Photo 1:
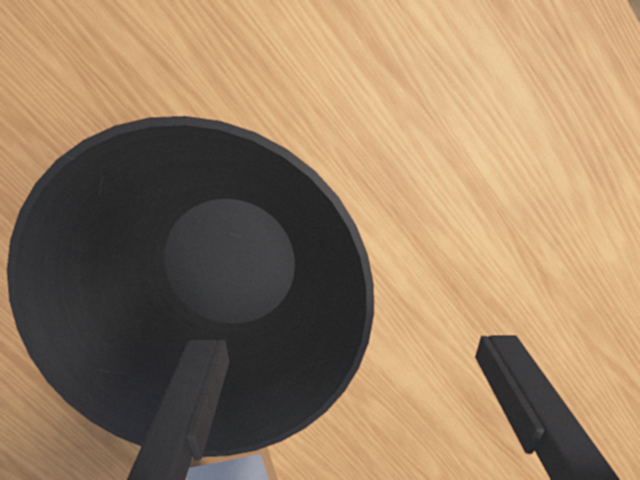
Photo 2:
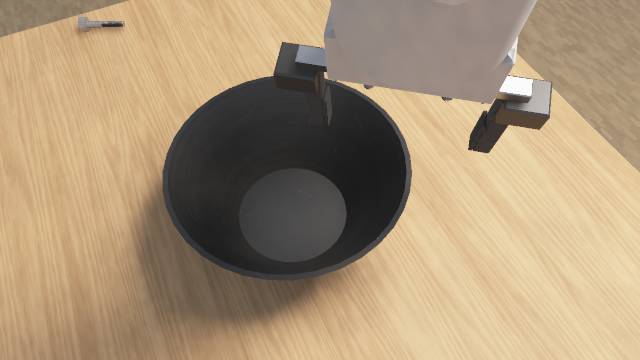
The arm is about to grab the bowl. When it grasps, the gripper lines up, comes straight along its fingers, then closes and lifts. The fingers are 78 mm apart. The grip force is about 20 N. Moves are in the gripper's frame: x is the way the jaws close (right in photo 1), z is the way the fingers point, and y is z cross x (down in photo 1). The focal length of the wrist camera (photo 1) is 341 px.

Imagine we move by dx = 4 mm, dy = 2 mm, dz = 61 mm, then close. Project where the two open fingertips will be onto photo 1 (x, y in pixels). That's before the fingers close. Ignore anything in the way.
[265, 255] and [430, 252]

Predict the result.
It swings in the fingers, since they grip too far from its center of mass.

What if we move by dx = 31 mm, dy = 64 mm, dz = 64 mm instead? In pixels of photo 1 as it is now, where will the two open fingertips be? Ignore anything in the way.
[323, 344] and [460, 342]

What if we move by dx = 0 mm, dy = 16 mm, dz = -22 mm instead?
[217, 454] and [498, 449]

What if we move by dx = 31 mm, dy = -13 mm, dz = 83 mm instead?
[322, 207] and [475, 205]

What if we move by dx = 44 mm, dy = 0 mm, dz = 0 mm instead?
[368, 347] and [616, 343]

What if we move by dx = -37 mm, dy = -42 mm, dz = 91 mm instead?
[181, 147] and [341, 144]

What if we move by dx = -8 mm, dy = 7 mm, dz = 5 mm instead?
[209, 353] and [442, 349]
